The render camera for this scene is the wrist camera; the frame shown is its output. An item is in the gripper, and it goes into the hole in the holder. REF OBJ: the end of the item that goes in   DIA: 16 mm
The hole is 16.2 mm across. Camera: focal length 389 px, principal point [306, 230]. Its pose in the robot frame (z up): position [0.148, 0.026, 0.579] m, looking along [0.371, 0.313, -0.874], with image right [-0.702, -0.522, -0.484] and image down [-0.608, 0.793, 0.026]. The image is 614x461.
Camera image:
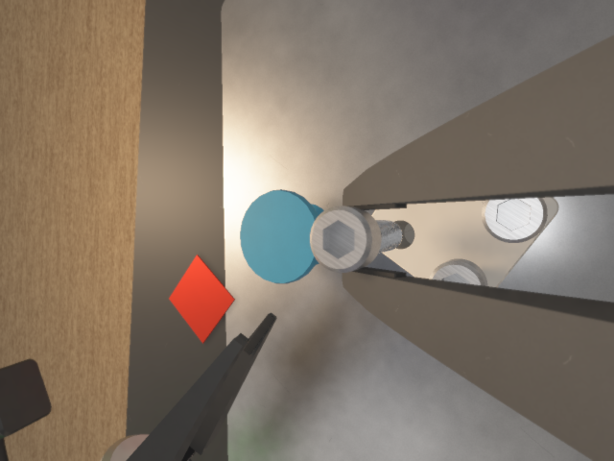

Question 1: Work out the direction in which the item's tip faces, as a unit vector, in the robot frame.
[0.02, 0.03, -1.00]

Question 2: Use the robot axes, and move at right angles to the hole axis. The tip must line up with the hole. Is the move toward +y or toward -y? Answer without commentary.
-y

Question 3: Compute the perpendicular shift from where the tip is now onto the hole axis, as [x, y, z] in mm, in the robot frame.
[-1.5, -0.9, 0.0]

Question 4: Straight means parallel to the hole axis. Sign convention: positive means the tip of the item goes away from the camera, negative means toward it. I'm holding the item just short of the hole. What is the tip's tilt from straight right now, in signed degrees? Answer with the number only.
2

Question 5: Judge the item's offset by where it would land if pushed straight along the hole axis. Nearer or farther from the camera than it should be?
farther

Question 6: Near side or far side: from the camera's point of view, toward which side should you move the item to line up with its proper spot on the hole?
Near side

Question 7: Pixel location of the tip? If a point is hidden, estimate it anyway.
[388, 235]

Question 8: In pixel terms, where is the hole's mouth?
[400, 234]

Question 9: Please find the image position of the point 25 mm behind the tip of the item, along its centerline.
[373, 236]

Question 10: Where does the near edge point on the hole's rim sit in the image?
[414, 232]

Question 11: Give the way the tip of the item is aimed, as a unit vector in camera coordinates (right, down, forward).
[0.45, -0.01, 0.89]

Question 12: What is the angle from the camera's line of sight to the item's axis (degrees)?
15

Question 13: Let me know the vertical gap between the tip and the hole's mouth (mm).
17

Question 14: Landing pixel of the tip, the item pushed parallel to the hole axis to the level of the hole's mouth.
[397, 234]
